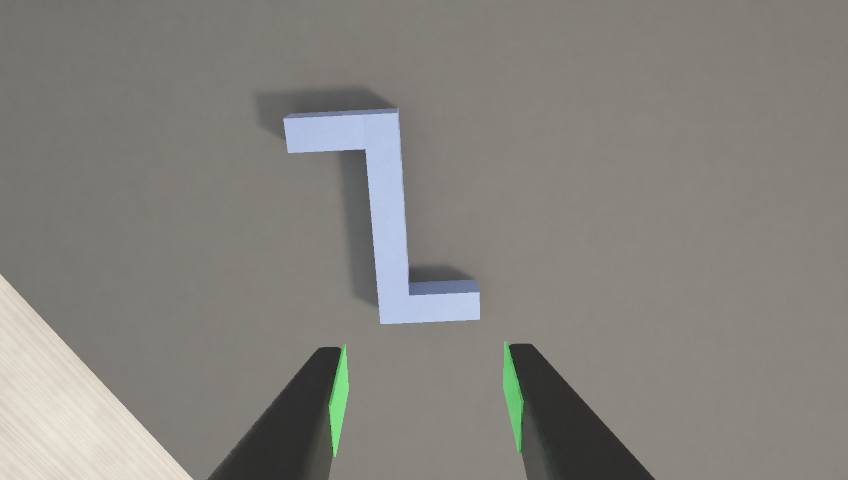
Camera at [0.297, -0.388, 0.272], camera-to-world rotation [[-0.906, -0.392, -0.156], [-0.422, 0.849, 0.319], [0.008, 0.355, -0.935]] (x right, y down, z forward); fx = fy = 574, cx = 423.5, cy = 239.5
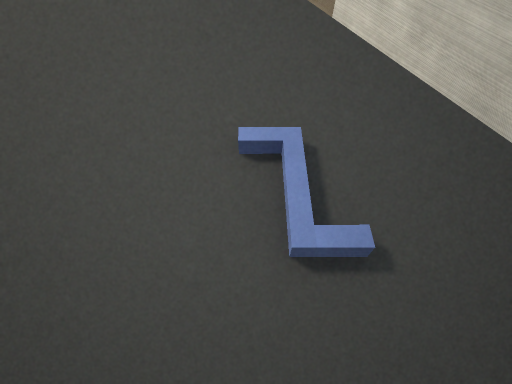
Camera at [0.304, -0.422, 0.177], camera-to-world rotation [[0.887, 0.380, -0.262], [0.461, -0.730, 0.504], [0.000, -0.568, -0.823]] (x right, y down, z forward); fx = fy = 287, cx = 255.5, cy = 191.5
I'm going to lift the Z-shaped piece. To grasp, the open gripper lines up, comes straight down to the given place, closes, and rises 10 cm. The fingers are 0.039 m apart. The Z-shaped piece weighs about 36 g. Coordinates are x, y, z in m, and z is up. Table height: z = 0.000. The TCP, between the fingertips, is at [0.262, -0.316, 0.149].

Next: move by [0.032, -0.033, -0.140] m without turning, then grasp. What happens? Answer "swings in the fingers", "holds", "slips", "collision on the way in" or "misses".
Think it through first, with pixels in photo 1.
Open fingertips: [346, 110] and [432, 108]
Their height above the table: 0.009 m
Way in: a finger hits the Z-shaped piece at [344, 115].
Answer: collision on the way in
